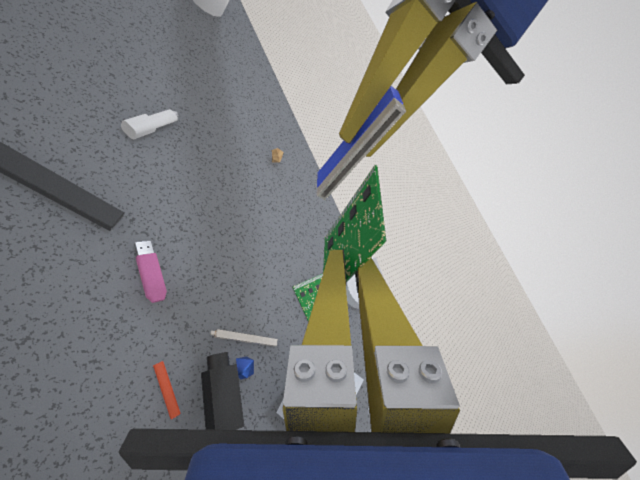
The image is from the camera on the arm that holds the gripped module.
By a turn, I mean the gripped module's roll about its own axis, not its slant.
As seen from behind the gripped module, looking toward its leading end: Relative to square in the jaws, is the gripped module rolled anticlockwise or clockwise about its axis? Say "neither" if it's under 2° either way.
Clockwise

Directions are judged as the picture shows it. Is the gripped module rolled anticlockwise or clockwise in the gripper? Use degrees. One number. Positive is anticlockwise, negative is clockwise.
-24
